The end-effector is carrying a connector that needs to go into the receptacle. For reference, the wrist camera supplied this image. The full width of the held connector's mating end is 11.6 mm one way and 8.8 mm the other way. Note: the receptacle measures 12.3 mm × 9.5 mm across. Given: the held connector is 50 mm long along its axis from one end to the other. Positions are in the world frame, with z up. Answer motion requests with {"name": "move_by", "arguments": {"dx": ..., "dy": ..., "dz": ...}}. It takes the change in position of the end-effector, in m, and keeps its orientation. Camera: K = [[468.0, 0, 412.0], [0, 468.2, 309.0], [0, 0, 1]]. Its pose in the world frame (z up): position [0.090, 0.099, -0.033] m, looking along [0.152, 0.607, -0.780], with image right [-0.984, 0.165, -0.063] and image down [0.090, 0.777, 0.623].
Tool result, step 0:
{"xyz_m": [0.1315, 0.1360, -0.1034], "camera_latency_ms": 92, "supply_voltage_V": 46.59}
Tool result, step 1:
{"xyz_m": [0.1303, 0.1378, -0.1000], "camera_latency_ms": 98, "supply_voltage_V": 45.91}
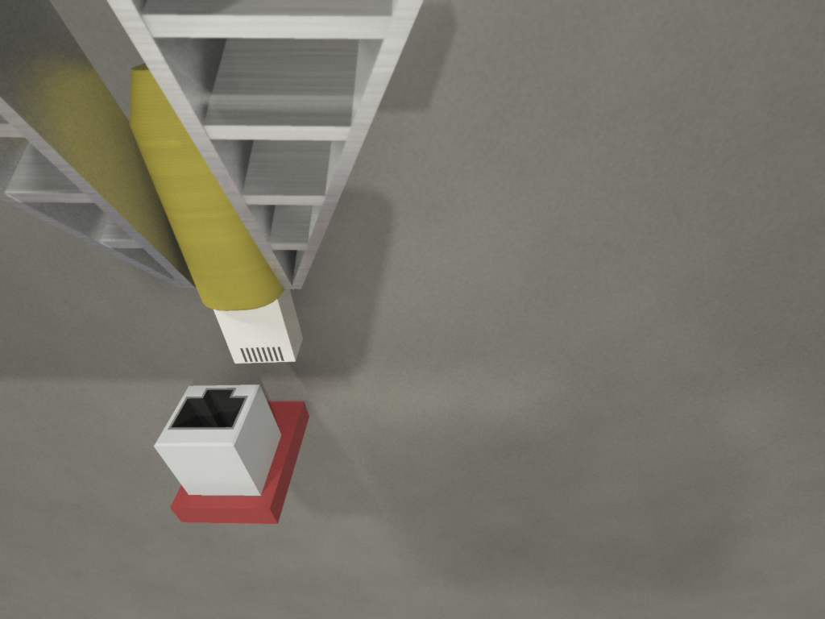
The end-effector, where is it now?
[0.1303, 0.1378, -0.1000]
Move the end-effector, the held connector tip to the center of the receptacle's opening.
{"name": "move_by", "arguments": {"dx": 0.0132, "dy": 0.0078, "dz": 0.0076}}
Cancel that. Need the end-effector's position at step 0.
[0.1315, 0.1360, -0.1034]
